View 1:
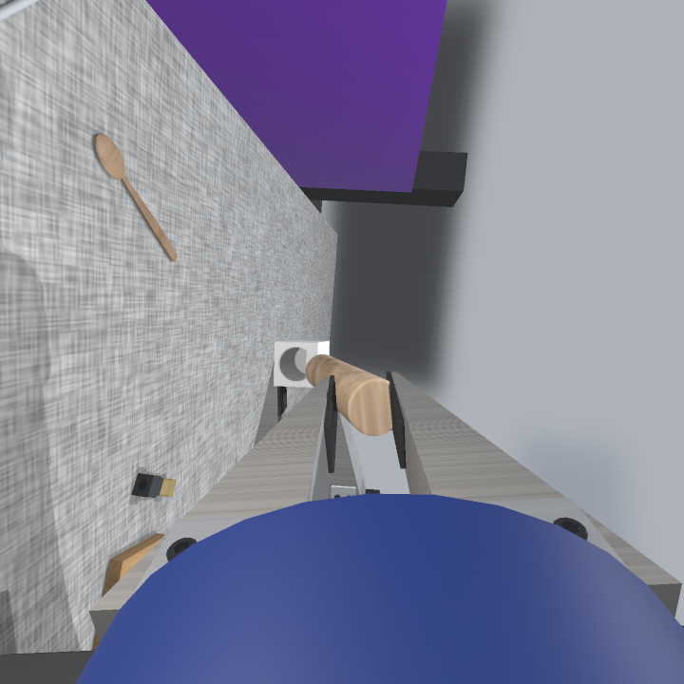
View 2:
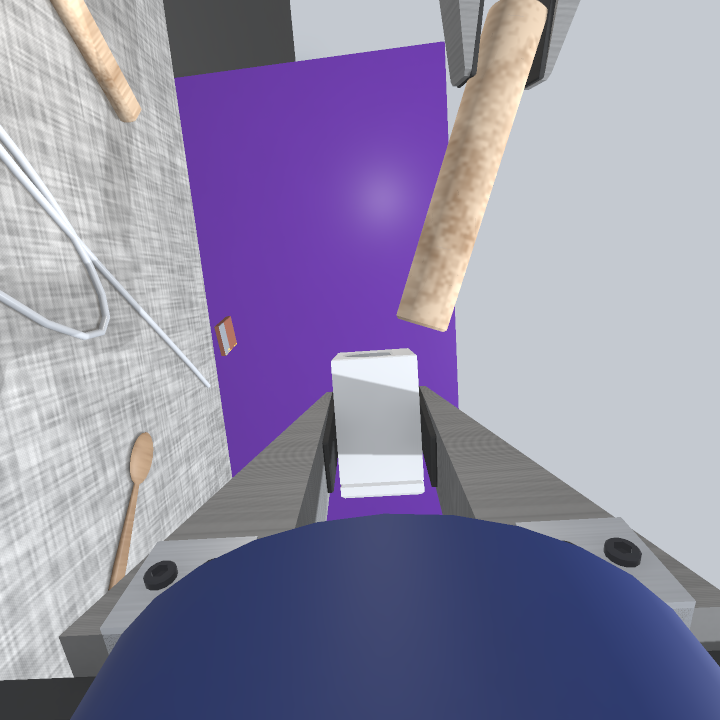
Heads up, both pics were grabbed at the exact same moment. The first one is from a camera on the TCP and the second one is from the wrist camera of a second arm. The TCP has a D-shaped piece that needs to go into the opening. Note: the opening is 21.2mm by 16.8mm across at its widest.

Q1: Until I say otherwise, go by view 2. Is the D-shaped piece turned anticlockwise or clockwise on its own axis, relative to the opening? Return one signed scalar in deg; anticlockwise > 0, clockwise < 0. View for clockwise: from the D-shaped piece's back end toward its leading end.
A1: 8
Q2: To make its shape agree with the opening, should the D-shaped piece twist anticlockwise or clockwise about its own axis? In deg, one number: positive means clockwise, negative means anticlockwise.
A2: 8
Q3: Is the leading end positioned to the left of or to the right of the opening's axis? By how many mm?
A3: 18 mm right
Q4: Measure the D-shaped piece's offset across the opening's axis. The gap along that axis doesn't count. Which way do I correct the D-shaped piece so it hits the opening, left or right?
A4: left
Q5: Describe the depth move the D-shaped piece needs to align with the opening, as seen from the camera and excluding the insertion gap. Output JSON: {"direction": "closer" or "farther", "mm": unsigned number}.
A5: {"direction": "farther", "mm": 2}
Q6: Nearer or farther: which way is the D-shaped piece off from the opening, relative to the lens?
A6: Nearer
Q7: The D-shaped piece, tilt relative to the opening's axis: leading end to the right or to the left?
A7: Left
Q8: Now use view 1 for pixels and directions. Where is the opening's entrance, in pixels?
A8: (295, 364)
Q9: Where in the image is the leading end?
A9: (322, 371)
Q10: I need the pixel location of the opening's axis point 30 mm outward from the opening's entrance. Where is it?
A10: (283, 368)
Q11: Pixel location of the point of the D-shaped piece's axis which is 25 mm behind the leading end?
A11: (330, 376)
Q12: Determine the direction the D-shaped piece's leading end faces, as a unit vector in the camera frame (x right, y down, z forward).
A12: [-0.24, -0.05, 0.97]
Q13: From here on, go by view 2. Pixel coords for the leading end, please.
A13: (423, 326)
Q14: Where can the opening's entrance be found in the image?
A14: (373, 353)
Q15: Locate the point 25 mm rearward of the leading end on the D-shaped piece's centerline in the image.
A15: (445, 256)
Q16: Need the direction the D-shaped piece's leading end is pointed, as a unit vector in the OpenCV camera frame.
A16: [-0.28, 0.95, 0.13]
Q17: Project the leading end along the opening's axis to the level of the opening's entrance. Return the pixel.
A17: (424, 350)
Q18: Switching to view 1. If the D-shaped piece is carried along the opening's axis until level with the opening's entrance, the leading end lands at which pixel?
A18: (324, 369)
